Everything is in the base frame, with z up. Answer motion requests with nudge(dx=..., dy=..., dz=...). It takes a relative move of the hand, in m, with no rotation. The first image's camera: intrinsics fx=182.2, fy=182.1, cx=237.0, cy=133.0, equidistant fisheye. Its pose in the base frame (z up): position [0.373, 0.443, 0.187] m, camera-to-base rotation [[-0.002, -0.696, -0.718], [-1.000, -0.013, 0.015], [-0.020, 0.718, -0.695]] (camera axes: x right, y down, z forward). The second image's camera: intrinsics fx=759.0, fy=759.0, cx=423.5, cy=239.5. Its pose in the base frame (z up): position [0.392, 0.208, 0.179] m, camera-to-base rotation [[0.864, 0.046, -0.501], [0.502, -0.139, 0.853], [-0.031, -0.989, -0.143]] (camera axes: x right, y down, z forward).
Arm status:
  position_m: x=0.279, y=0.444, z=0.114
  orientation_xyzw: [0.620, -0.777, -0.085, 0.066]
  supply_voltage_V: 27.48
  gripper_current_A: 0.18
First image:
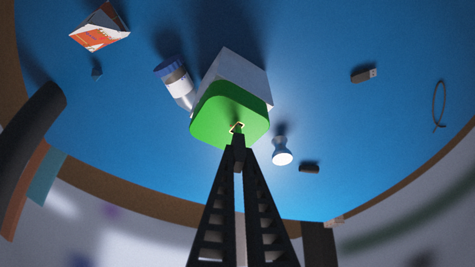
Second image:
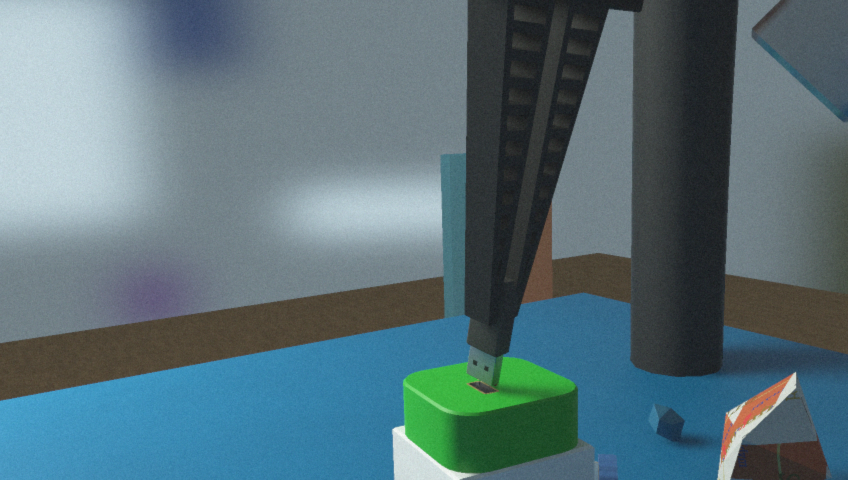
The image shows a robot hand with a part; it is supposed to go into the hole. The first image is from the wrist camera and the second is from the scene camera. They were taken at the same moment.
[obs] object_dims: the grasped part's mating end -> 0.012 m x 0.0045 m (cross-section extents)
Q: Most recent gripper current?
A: 0.18 A
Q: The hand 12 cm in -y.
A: nudge(dx=0.000, dy=-0.120, dz=0.000)
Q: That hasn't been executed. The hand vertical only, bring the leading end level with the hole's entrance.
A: nudge(dx=0.000, dy=0.000, dz=-0.003)
